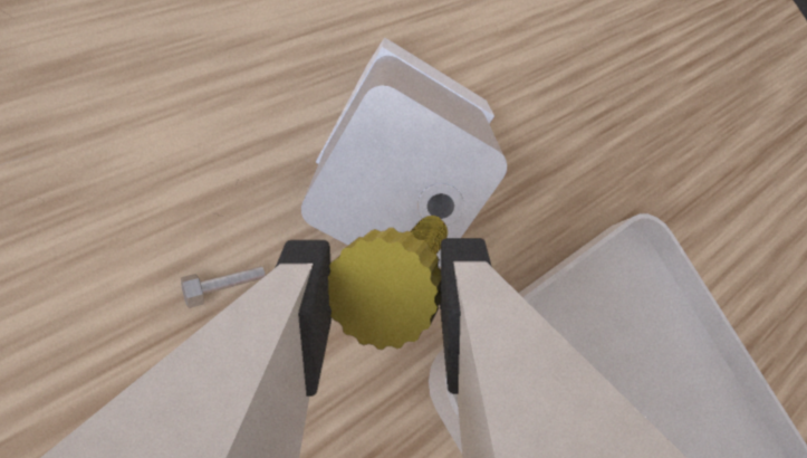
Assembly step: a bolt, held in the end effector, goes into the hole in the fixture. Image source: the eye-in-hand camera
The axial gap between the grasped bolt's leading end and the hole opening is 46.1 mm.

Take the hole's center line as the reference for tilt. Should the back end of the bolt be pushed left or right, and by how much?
Right, 12°
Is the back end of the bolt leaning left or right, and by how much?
Left, 12°
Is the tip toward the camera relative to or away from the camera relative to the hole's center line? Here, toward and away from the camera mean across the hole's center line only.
Toward
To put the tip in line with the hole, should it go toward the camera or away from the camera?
Away
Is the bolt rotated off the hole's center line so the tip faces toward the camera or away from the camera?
Away
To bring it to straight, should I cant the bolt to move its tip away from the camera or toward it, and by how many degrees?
Tip toward the camera, 14°
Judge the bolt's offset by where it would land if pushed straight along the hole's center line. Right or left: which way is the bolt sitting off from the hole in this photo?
left
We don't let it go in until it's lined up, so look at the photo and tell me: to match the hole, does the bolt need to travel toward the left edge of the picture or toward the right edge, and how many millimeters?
Toward the right edge, 4 mm
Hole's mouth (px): (440, 206)
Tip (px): (432, 231)
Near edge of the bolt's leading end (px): (431, 215)
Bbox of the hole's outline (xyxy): [426, 193, 454, 218]
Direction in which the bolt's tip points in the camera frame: [0.21, -0.19, 0.96]
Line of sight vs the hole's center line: 24°
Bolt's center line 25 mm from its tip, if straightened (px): (435, 274)
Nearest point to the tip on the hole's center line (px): (448, 267)
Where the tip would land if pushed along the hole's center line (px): (427, 175)
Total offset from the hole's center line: 13 mm
